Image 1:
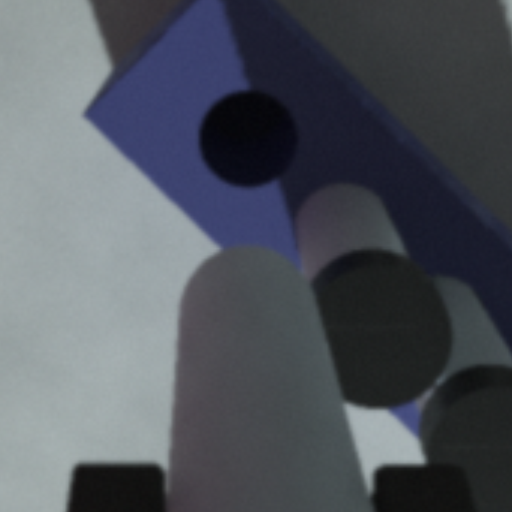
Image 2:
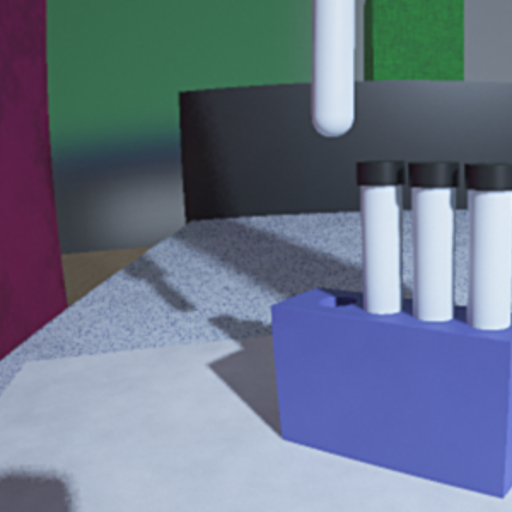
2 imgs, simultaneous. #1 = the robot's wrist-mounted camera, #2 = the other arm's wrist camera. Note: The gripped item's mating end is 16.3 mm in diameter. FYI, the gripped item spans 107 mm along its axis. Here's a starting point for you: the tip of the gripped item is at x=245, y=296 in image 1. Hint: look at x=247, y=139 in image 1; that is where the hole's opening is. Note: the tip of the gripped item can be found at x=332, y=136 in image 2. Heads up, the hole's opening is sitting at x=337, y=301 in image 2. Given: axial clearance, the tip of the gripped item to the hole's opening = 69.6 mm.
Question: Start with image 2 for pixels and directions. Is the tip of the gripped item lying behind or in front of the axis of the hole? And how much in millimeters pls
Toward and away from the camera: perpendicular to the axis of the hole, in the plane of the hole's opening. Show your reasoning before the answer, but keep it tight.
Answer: Tip at x=332, y=136, hole at x=337, y=301
Gap along the axis ≈ 69.6 mm
Pushed straight in, it lands at x=338, y=306
Its miss has a component of 4.8 px toward the viewer
Scale that way ≈ 0.61 px/mm
Offset = 4.8 / 0.61 = 7.9 mm
=> 7.9 mm in front
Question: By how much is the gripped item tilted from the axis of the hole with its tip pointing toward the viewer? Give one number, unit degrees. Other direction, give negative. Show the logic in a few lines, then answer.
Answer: If it were straight, the gripped item would be seen about 90° from end-on
It's seen about 91° from end-on
Its tail end leans 91 - 90 = 1° away from the viewer, so its tip points toward the viewer
=> 1
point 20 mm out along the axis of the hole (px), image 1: x=249, y=160
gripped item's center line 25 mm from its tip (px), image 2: x=332, y=74
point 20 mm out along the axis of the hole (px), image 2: x=335, y=255
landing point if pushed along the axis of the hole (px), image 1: x=241, y=183
